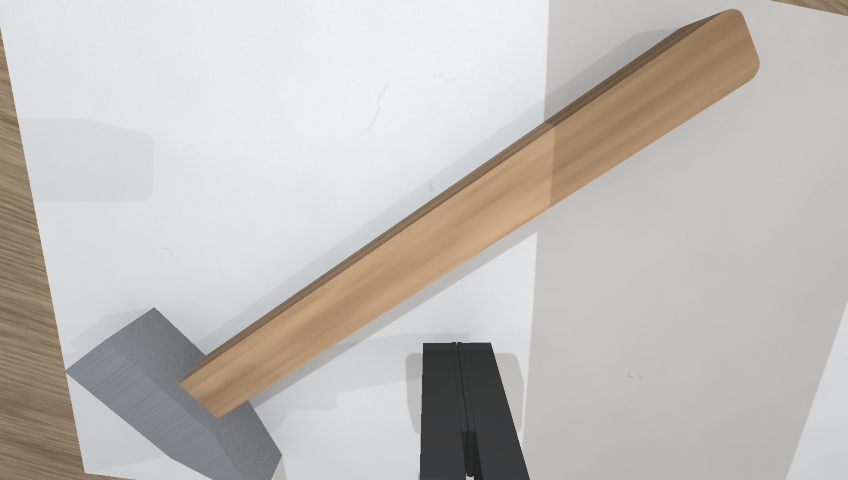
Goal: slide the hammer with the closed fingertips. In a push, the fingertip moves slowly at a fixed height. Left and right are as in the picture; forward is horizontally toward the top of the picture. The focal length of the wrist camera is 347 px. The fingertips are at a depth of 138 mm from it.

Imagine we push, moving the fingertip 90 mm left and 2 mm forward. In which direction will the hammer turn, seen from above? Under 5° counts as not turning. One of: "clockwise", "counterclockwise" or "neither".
counterclockwise

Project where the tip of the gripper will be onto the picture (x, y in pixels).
(230, 355)

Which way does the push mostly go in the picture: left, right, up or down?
left

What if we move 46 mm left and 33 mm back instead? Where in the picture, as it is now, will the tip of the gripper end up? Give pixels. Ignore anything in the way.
(346, 425)

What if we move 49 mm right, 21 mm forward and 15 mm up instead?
(609, 337)
